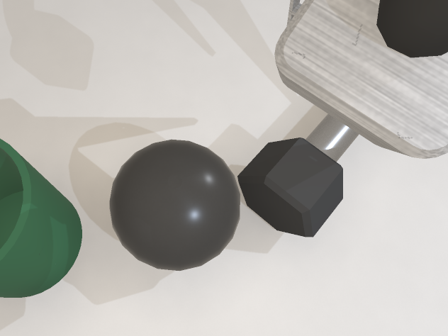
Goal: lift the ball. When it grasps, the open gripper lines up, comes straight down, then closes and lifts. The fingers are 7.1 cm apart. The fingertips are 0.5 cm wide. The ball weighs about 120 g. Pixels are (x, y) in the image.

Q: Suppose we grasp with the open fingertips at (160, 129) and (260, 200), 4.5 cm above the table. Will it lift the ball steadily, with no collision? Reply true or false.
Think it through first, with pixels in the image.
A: Way in: clear.
The fingers overlap it by 1.7 cm from their tips.
They meet a corner or a slope.
That's too steep for friction to hold.
Answer: false
